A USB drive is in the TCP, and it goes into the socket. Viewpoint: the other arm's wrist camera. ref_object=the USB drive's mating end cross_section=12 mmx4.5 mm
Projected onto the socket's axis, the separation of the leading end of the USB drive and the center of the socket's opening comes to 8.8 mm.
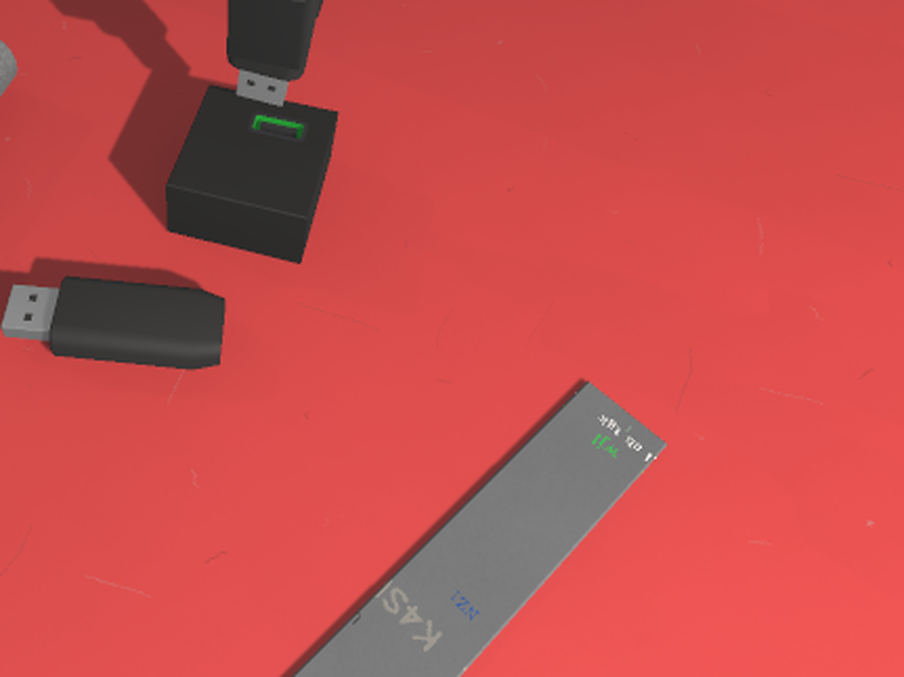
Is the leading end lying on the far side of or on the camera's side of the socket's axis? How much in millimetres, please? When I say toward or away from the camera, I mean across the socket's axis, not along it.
Far side, 2.0 mm

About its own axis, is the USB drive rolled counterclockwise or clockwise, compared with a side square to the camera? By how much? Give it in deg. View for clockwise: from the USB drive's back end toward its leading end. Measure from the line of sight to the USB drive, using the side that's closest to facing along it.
Clockwise, 8°

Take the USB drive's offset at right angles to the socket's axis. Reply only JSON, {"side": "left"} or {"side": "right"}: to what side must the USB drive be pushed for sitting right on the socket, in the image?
{"side": "right"}

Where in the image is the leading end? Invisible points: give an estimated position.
x=261, y=95

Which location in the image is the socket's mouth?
x=278, y=126

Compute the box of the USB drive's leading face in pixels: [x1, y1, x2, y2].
[235, 82, 286, 107]

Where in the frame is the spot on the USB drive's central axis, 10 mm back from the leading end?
x=265, y=67

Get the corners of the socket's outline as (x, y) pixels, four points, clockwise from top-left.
x=256, y=114, x=304, y=125, x=300, y=139, x=251, y=128

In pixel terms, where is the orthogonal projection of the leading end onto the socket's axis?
x=280, y=102

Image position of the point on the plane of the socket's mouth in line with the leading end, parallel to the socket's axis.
x=258, y=119
